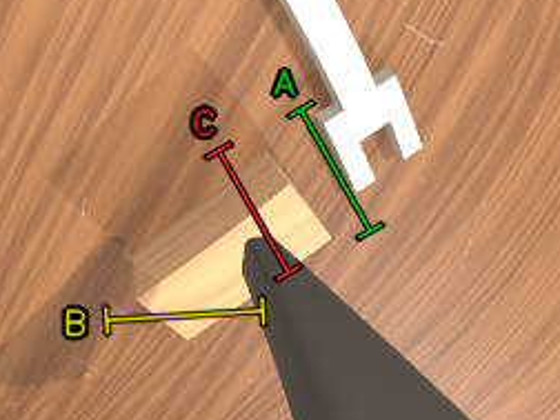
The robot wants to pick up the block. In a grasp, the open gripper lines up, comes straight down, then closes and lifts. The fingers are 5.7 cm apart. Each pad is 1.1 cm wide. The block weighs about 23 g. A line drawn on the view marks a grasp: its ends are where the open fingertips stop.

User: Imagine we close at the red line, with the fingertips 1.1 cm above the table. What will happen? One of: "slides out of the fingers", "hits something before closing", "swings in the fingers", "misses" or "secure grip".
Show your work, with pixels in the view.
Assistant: Open fingertips: [218, 150] and [288, 272]
Way in: clear.
The fingers overlap it by 1.3 cm from their tips.
Width at the pads: 2.8 cm
Once gripped, the pads press on it about 10° from head-on.
Weight: about 23 g
Center of mass: [227, 248], 1.4 cm horizontally from the middle of where it's gripped
The pads can hold that.
Answer: secure grip
